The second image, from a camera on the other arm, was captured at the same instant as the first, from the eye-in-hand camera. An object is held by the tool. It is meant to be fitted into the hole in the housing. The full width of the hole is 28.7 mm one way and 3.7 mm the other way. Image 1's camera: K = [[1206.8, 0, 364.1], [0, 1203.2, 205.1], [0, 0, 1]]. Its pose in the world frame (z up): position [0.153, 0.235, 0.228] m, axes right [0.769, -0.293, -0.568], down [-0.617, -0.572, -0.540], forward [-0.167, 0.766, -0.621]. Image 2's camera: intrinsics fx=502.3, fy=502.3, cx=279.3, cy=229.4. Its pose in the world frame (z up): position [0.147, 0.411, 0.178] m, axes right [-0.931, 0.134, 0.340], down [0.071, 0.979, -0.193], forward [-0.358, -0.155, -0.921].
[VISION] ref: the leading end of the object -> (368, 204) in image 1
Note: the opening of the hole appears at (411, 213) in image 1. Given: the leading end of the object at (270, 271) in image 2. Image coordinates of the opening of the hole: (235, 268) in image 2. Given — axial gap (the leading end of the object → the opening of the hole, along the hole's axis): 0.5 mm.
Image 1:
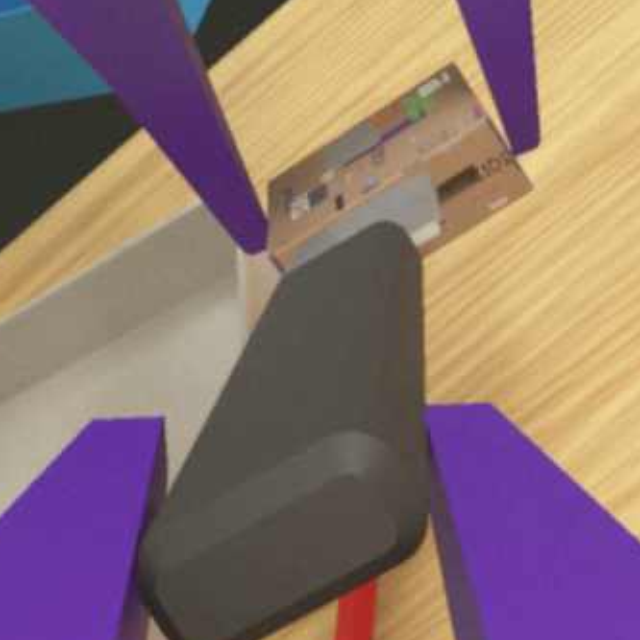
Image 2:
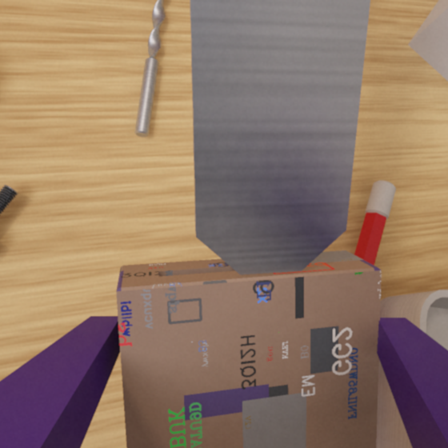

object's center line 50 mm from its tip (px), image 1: (354, 259)
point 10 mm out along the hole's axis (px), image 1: (418, 233)
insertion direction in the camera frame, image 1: [-0.08, -0.35, 0.93]
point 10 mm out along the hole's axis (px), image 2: (234, 216)
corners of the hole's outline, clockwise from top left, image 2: (158, 271), (303, 261), (309, 265), (158, 276)
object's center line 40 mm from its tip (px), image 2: (280, 37)
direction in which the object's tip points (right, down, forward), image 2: [-0.04, 0.92, 0.39]
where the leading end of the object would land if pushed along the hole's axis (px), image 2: (270, 274)
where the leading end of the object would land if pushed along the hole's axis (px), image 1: (368, 203)

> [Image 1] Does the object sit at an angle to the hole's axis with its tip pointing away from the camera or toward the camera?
away

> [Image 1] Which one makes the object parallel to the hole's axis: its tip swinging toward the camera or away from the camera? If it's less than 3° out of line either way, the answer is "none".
toward

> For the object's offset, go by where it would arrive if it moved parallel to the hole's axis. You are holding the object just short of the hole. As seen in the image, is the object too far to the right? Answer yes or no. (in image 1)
No

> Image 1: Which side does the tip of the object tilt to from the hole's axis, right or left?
right

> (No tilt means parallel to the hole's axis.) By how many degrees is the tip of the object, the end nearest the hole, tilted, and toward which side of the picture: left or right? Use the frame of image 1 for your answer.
4° to the right

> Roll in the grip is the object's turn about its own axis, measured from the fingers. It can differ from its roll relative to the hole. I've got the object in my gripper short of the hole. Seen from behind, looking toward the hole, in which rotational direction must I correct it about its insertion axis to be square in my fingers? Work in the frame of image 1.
Clockwise

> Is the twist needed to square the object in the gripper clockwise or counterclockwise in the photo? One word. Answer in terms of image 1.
clockwise

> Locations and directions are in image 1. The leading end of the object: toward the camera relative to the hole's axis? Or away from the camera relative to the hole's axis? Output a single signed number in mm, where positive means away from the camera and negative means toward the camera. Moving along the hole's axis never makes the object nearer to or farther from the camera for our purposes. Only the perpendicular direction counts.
-4.2

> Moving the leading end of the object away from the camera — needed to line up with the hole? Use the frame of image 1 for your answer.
yes

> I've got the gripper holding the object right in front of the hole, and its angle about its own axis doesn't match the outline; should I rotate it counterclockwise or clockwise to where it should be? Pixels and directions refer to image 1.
Rotate it 2° counterclockwise.

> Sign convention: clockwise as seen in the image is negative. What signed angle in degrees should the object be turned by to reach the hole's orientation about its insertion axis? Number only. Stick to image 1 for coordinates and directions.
2
